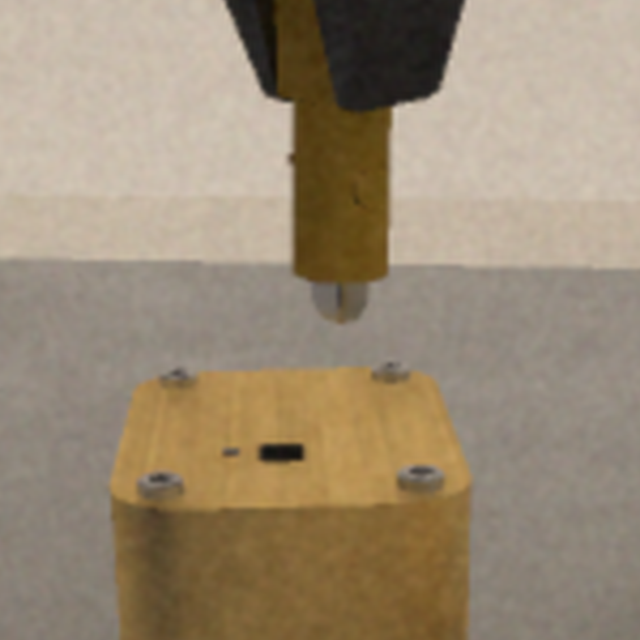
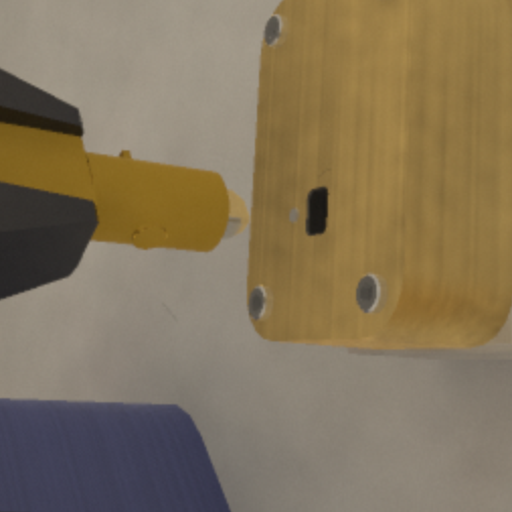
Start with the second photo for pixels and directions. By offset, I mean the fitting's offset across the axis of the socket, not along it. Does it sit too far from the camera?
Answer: No.

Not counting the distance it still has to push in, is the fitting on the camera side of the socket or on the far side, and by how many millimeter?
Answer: On the camera side, 6.9 mm.

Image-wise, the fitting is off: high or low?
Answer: Low

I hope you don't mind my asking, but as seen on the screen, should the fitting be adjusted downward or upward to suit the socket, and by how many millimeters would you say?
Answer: Upward, 2.1 mm

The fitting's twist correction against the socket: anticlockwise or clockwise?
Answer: The twist correction is clockwise.

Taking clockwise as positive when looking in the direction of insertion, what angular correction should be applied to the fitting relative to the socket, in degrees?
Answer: 33°
